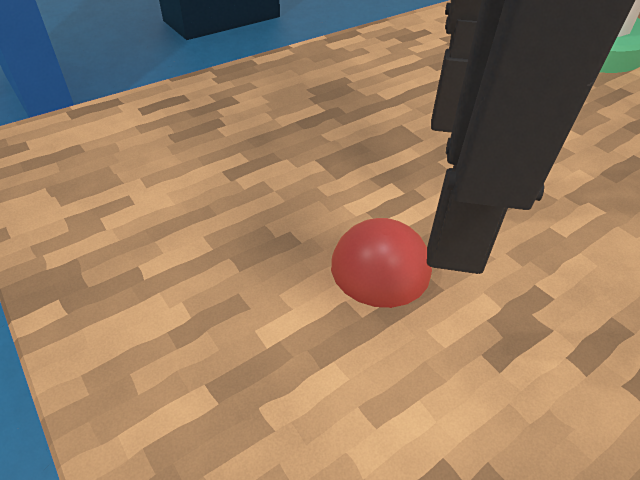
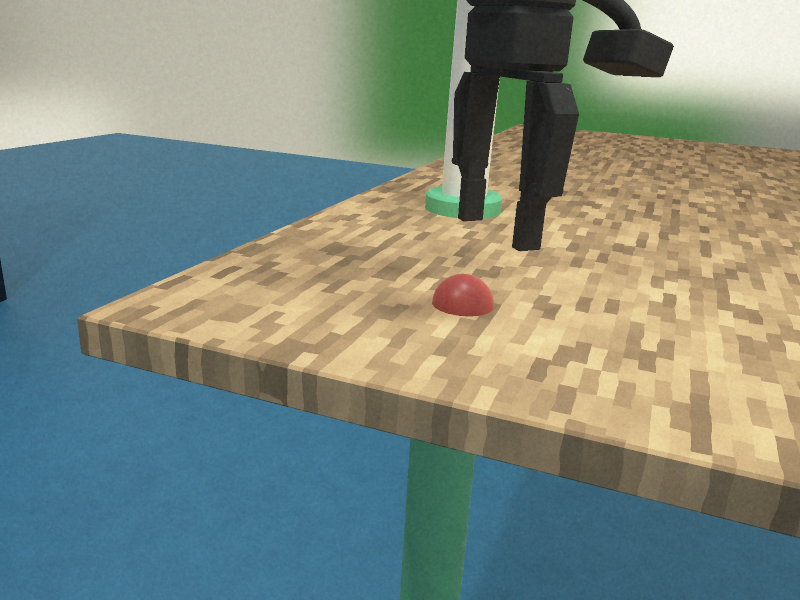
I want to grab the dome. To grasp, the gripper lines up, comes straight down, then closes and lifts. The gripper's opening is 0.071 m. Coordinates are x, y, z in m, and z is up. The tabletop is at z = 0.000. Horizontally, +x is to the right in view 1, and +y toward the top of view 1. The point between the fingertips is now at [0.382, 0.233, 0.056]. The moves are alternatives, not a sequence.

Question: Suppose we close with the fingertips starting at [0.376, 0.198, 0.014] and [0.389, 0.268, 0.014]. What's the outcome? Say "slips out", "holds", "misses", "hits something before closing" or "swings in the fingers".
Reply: slips out

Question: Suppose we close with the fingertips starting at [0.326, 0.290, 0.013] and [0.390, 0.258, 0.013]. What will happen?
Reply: The fingers miss it, and close on air.
